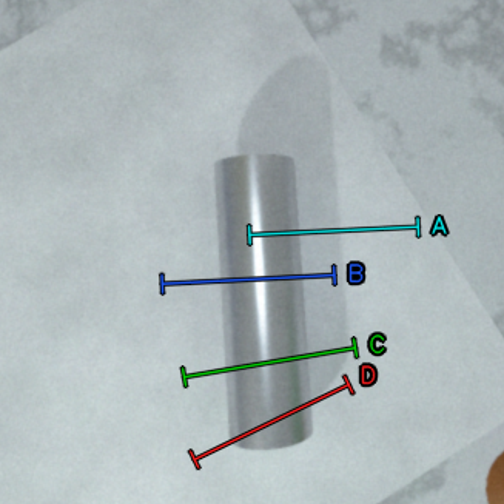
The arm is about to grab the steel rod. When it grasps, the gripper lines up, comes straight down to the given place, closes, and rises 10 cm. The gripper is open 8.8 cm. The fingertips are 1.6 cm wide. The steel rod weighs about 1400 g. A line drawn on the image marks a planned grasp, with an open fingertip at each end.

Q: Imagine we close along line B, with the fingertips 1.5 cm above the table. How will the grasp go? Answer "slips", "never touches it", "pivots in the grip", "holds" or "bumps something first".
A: holds
